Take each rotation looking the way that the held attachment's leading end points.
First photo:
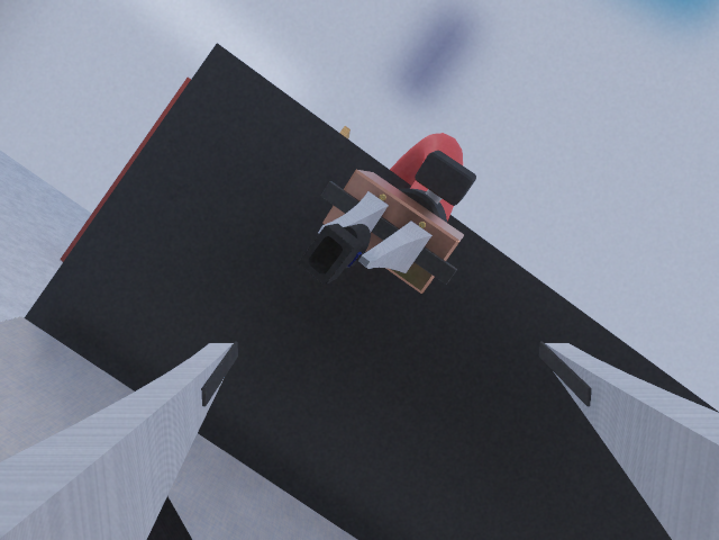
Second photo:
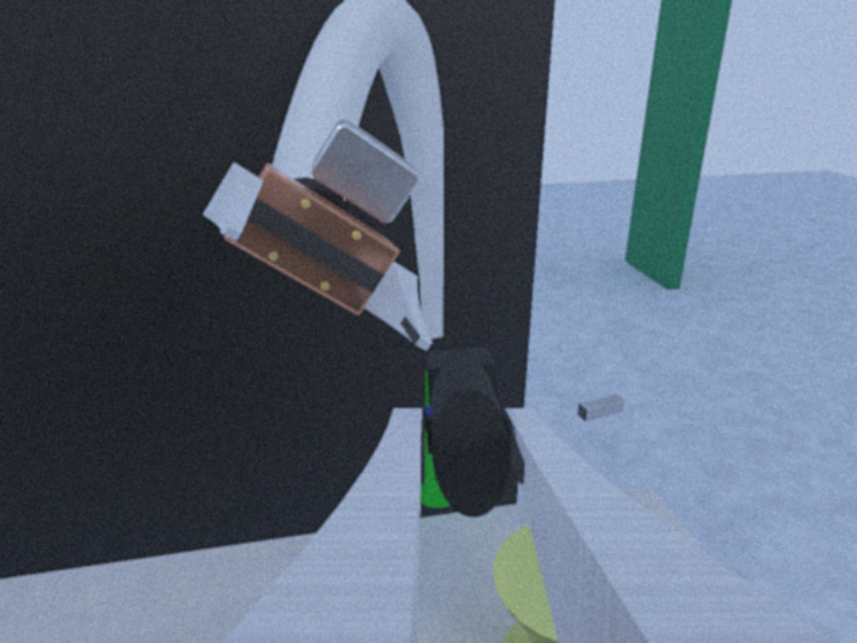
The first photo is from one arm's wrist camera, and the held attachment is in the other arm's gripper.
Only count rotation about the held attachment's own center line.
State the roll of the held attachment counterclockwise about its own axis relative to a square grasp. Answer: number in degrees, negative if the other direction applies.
+4
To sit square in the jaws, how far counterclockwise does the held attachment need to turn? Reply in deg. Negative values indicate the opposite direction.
-4
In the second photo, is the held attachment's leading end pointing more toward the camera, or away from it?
away
